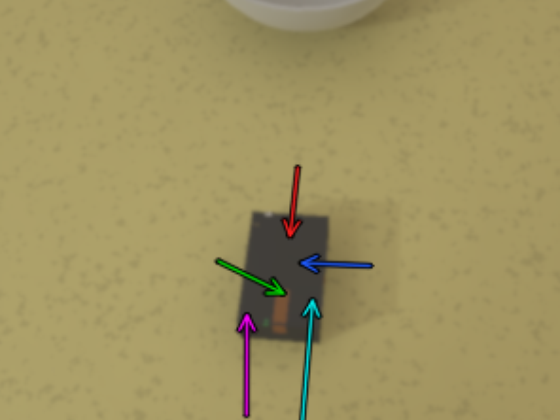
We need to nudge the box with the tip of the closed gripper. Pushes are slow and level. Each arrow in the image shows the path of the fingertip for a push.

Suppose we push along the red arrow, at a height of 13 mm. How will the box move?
It slides along with almost no turn.
